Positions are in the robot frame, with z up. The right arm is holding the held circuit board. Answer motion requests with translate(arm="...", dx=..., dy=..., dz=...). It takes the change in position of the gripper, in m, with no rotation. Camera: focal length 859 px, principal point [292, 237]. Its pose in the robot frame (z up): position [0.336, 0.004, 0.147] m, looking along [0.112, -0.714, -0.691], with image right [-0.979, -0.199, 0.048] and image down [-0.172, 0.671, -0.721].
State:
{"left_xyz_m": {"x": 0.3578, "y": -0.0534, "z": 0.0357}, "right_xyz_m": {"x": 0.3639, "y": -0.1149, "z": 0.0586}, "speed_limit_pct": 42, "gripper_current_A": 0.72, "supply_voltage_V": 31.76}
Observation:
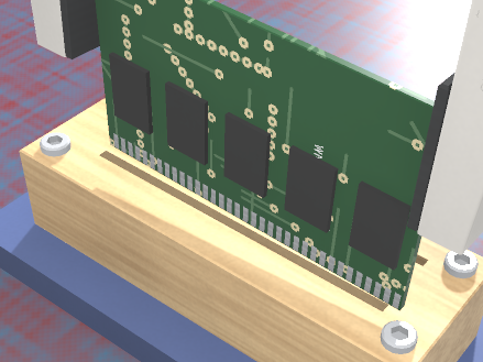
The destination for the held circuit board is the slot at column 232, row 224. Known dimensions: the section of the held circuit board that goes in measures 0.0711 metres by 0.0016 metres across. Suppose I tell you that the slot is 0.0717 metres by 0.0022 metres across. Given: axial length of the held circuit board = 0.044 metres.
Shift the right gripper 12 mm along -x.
translate(arm="right", dx=-0.0120, dy=0.0000, dz=0.0000)
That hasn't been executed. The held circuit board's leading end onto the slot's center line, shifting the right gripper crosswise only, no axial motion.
translate(arm="right", dx=0.0031, dy=-0.0016, dz=0.0000)
